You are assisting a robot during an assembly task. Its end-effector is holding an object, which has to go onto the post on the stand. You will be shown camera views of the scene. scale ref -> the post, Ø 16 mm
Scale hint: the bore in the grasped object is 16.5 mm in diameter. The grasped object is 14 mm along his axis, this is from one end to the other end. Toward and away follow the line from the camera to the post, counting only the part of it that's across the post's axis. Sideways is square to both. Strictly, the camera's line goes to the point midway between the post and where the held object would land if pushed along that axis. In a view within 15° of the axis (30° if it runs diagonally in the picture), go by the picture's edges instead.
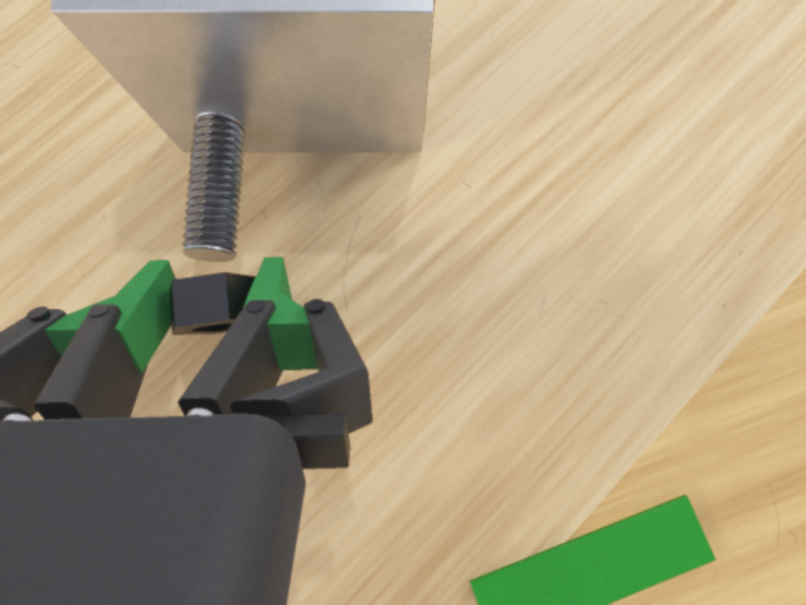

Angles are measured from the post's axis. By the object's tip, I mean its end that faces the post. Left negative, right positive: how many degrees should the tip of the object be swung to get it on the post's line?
9°

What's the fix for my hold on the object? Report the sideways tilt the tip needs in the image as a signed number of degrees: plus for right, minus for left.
9°

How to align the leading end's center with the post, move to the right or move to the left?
Left

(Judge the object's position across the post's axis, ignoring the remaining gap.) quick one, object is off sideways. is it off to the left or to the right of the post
to the right
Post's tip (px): [209, 255]
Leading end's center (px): [217, 283]
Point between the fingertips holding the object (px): [223, 280]
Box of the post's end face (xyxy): [183, 248, 234, 262]
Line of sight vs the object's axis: 77 degrees
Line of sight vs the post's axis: 75 degrees
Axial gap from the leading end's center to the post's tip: 9 mm
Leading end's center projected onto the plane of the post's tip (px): [219, 256]
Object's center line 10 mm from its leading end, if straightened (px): [214, 316]
